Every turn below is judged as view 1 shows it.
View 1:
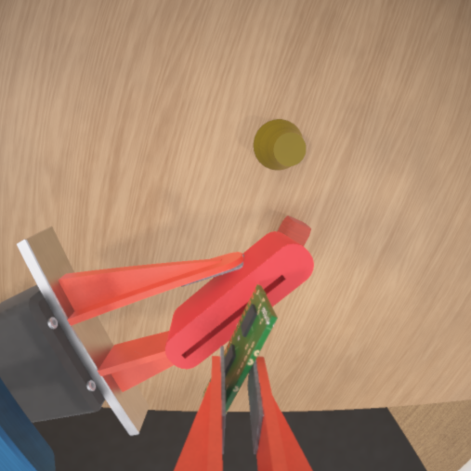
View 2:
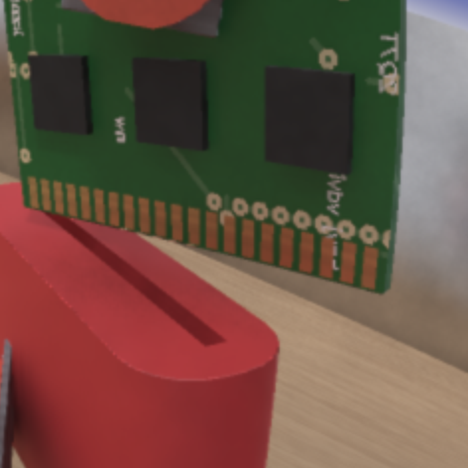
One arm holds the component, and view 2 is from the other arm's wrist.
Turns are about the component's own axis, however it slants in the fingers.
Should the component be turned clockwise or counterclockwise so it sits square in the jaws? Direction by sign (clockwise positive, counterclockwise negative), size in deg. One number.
-23

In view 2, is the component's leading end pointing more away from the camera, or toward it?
away

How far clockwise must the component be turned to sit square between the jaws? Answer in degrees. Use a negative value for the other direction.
-23
